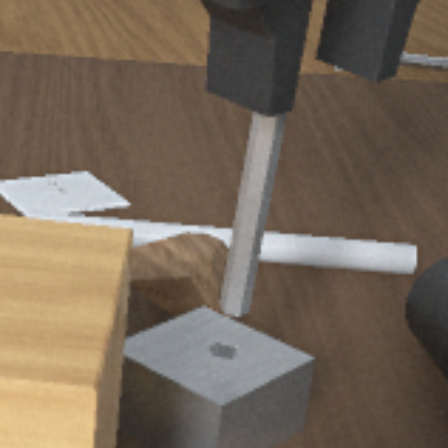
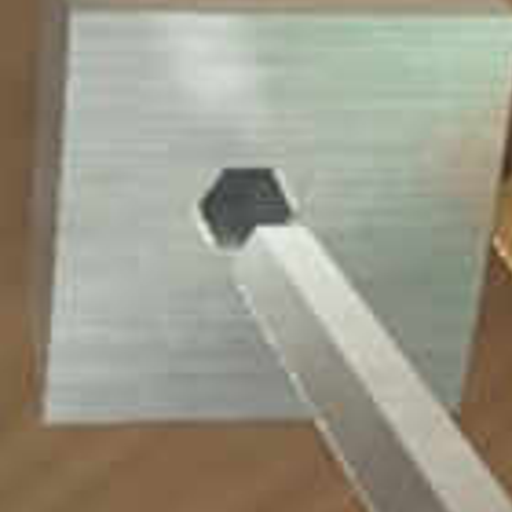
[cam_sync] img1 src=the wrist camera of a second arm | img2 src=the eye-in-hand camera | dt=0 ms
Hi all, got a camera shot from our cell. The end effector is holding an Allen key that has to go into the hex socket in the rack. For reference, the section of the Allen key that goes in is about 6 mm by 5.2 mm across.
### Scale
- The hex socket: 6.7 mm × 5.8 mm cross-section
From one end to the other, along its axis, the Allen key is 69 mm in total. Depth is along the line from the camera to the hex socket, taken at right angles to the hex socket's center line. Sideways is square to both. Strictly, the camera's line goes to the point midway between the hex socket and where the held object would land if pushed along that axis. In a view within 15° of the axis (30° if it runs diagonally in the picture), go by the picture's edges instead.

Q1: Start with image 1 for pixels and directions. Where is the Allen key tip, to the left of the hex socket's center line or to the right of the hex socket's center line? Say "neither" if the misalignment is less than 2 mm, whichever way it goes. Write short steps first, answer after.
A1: Tip at (233, 309), hex socket at (225, 350)
Gap along the axis ≈ 9.5 mm
Pushed straight in, it lands at (228, 352)
Its miss has a component of 3.4 px to the right
Scale that way ≈ 4.96 px/mm
Offset = 3.4 / 4.96 = 0.7 mm
Final answer: neither

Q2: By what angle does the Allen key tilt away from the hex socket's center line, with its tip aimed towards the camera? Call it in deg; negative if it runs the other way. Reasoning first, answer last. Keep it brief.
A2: If it were straight, the Allen key would be seen about 65° from end-on
It's seen about 60° from end-on
Its rear end leans 65 - 60 = 5° nearer to the camera, so its tip points further from the camera
Final answer: -5

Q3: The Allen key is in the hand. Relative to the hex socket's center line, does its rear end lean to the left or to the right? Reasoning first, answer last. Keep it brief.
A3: Tip at (233, 309)
30 mm back along its center line: (259, 171)
If it were straight, that would be at (252, 166)
The difference has a component of 7.7 px to the right
At about 5.37 px/mm, that's 7.7 / 5.37 = 1.4 mm
Its rear end leans asin(1.4 / 30) = 3° that way, so its tip points to the left
Final answer: Right

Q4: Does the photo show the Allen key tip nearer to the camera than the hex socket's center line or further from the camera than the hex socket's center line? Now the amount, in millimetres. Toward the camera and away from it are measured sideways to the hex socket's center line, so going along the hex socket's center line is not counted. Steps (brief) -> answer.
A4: Image 1: tip at (233, 309), hex socket at (225, 350)
Image 2: tip at (275, 264), hex socket at (245, 210)
Let g be the gap along the axis, d the offset away from image 1's camera, and s the offset to the right in image 1
s ≈ 0.7 mm
In image 1 it looks 8.2 mm out along the axis: 0.89 g + 0.46 d = 8.2
In image 2 it looks 0.3 mm across the axis (right is positive): -0.99 d - 0.14 s = 0.3
Solving: g = 9.4 mm, d = -0.4 mm
Final answer: Nearer, 0.4 mm
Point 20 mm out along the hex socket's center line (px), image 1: (236, 259)
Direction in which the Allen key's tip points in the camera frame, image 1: [-0.11, 0.85, 0.51]
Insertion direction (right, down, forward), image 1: [-0.08, 0.90, 0.44]
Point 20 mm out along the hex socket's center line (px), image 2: (314, 363)
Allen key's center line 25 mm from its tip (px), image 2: (405, 460)
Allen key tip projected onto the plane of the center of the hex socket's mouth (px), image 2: (245, 199)
